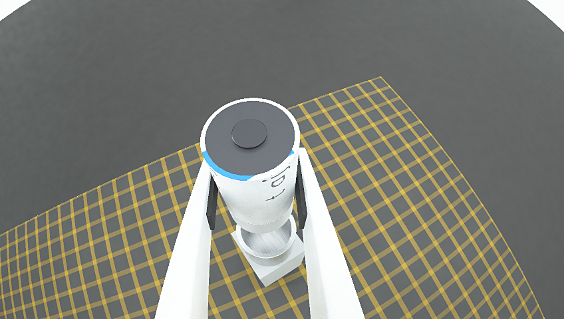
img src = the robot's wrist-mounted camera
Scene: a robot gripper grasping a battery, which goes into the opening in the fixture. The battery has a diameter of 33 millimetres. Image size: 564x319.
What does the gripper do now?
It's lined up and straight, so guide it straight in.
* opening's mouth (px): [266, 228]
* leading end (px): [261, 203]
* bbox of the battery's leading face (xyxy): [229, 174, 292, 233]
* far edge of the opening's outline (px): [261, 205]
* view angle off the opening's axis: 16°
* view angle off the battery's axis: 22°
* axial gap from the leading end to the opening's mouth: 48 mm
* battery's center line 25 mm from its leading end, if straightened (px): [257, 182]
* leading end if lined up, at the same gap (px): [261, 202]
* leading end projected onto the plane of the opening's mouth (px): [265, 229]
